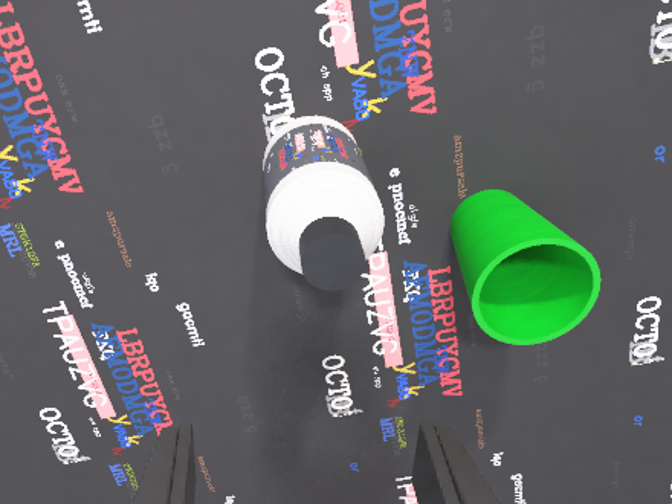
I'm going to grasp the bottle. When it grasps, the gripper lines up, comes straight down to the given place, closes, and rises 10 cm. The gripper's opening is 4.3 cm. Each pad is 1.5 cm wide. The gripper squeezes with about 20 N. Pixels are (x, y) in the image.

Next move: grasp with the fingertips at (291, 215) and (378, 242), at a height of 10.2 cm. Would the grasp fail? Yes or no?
No
